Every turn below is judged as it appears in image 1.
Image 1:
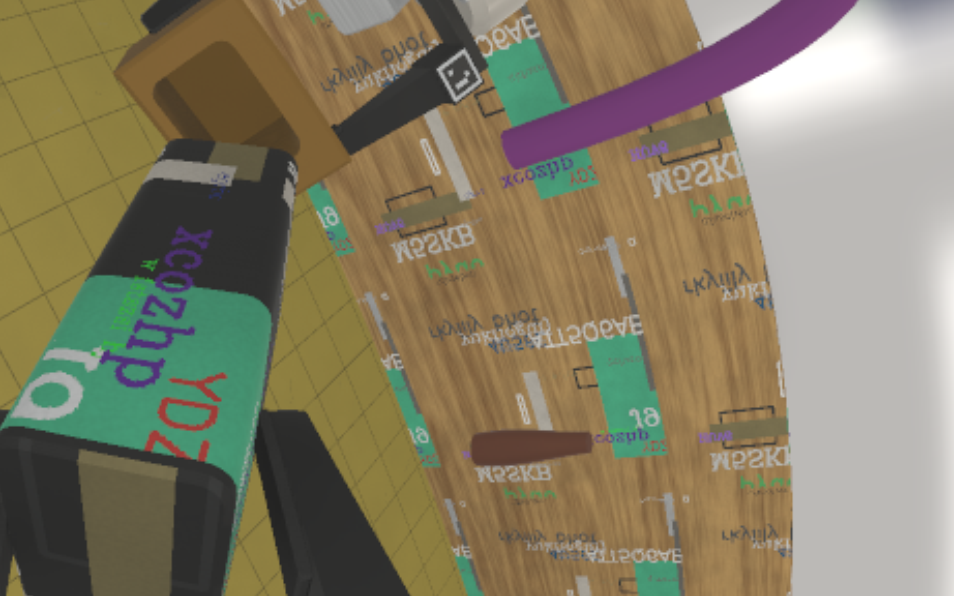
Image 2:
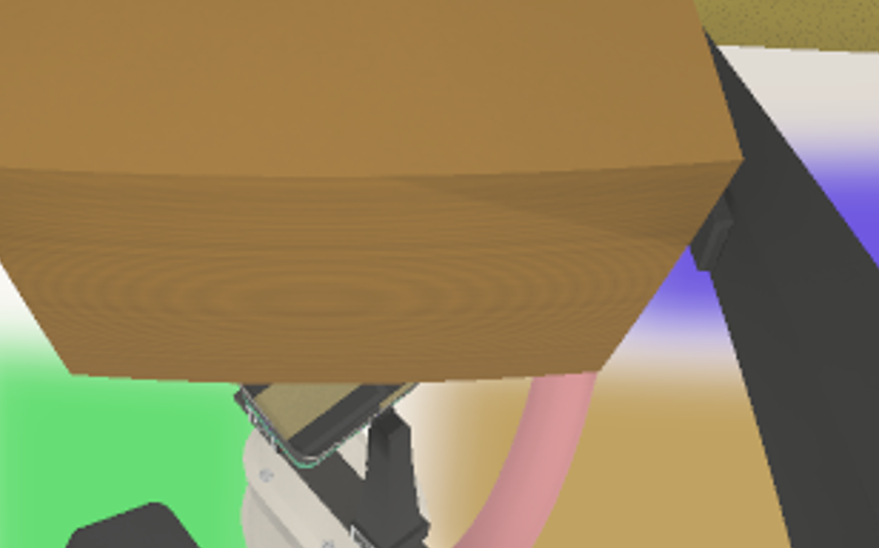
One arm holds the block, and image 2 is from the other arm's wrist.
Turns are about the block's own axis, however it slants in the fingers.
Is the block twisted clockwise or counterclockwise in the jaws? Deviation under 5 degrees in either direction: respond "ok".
ok
